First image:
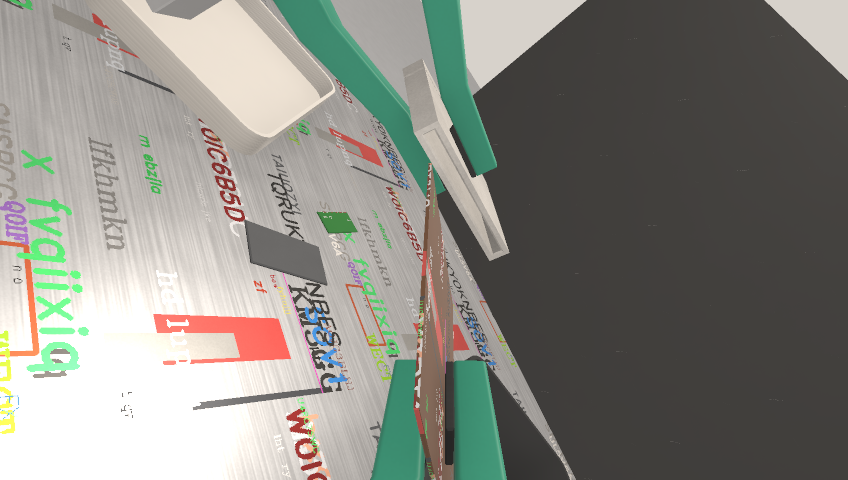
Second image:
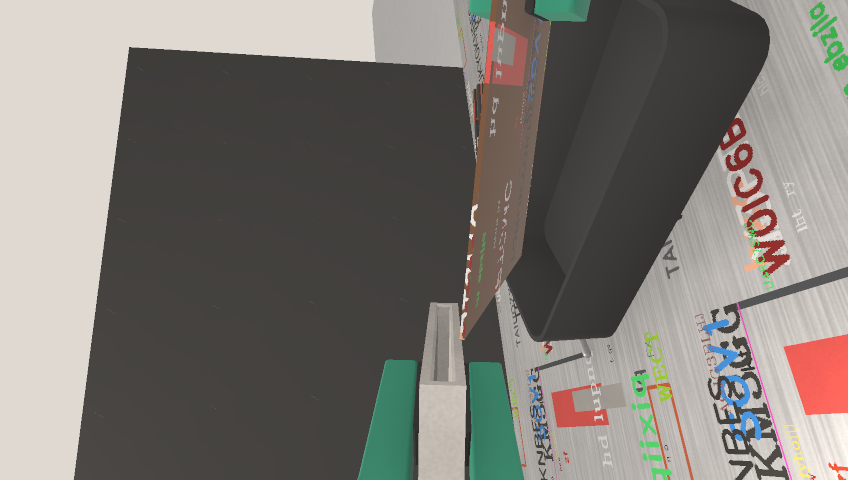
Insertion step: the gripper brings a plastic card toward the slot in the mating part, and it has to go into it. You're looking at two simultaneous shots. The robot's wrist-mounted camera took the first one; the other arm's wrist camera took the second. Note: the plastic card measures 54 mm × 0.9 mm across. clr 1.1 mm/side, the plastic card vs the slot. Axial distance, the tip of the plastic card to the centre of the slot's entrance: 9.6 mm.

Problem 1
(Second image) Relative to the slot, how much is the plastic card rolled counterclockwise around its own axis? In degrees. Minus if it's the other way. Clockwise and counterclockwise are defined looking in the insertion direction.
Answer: -18

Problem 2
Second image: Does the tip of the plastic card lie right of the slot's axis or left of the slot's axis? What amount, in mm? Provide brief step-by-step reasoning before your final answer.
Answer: Leading end at (496, 289), slot at (443, 333)
Gap along the axis ≈ 9.6 mm
Pushed straight in, it lands at (495, 330)
Its miss has a component of 51.9 px right
Scale that way ≈ 4.44 px/mm
Offset = 51.9 / 4.44 = 11.7 mm
Final answer: 11.7 mm right

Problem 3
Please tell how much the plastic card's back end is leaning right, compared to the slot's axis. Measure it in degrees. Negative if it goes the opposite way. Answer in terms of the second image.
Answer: 4

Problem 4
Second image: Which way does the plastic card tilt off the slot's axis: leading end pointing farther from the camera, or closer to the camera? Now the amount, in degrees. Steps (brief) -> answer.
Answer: If it were straight, the plastic card would be seen about 79° from end-on
It's seen about 68° from end-on
Its back end leans 79 - 68 = 11° closer to the camera, so its leading end points farther from the camera
Final answer: 11° farther

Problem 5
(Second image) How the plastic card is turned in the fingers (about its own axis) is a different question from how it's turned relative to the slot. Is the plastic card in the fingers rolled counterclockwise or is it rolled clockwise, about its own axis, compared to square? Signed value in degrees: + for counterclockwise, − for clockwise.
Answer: 8

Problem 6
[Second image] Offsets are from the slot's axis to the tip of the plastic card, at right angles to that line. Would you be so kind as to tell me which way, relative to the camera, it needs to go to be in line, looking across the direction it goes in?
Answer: Toward the camera

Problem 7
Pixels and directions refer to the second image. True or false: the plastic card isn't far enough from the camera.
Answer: False
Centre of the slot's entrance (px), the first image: (467, 199)
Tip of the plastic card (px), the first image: (441, 239)
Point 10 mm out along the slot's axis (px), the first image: (472, 219)
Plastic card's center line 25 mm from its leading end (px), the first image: (441, 289)
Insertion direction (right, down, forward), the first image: [-0.11, -0.67, 0.73]
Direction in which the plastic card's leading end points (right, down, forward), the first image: [0.03, -0.56, 0.83]
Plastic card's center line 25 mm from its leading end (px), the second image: (509, 180)
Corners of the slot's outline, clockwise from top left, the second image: (438, 304), (449, 304), (452, 380), (433, 379)
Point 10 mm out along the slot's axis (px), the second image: (444, 289)
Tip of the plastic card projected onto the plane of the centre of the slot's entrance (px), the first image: (437, 220)
